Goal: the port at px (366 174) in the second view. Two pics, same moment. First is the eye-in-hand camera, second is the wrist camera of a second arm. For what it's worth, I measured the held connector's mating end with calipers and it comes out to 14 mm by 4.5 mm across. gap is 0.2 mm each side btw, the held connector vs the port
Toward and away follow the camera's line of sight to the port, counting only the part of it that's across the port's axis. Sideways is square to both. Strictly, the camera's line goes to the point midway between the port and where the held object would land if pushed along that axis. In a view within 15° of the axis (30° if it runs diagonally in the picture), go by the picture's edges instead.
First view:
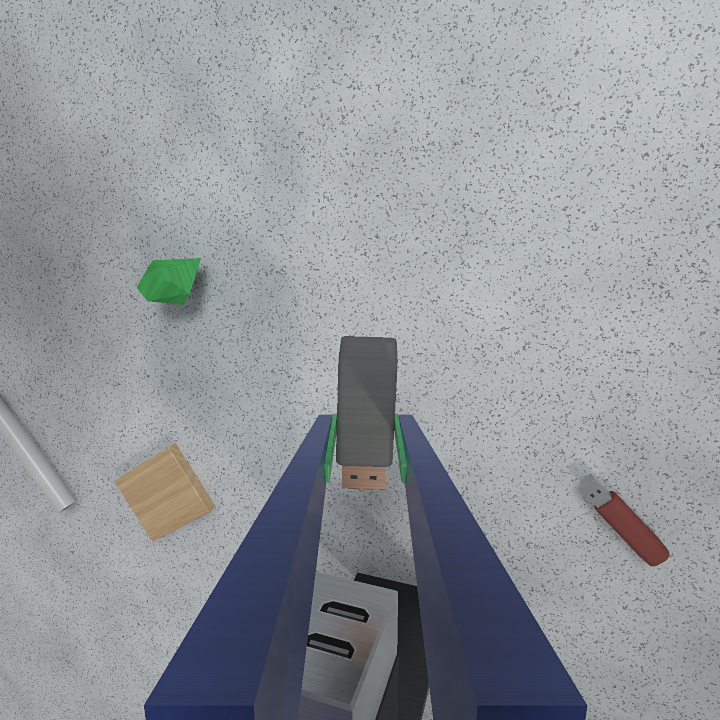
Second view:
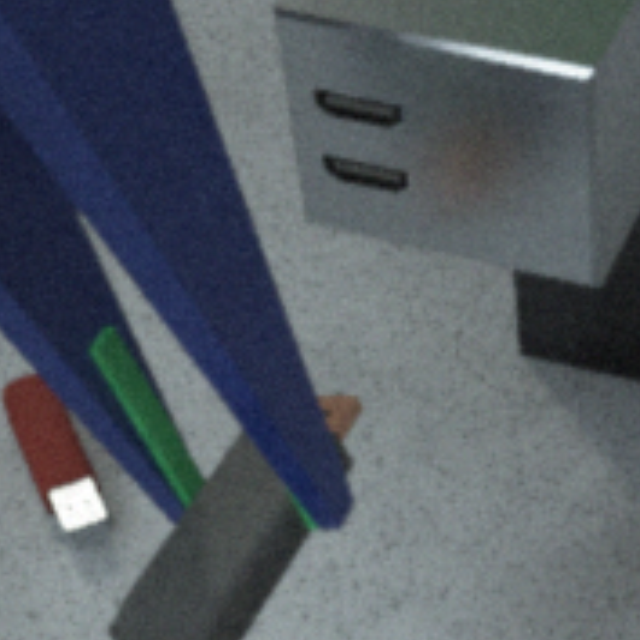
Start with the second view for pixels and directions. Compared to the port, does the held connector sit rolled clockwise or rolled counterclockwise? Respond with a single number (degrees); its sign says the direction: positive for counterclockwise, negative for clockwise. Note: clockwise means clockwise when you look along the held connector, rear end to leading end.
19
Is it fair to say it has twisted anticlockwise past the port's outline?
Yes
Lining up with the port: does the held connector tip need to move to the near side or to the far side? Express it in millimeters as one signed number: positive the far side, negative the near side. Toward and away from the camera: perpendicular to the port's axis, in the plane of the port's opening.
-19.7
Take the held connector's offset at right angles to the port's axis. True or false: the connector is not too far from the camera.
False
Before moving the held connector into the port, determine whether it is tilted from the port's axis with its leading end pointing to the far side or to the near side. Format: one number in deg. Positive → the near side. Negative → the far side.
2
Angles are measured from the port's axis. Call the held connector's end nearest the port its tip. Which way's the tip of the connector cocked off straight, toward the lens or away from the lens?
Toward
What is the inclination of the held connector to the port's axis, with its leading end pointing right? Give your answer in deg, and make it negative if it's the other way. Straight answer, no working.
1
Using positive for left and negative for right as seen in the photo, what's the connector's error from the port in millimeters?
-14.3 mm
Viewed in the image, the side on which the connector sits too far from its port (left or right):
Right
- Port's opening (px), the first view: (345, 611)
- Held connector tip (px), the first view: (363, 486)
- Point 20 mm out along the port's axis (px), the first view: (344, 551)
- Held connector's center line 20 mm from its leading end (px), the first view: (365, 428)
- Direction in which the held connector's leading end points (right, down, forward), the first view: [-0.04, 0.98, 0.22]
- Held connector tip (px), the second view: (325, 405)
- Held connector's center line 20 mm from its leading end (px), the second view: (264, 497)
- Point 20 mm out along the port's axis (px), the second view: (310, 254)
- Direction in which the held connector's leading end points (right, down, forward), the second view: [0.31, -0.66, 0.68]
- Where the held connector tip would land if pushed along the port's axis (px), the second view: (396, 294)
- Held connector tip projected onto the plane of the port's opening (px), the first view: (363, 558)
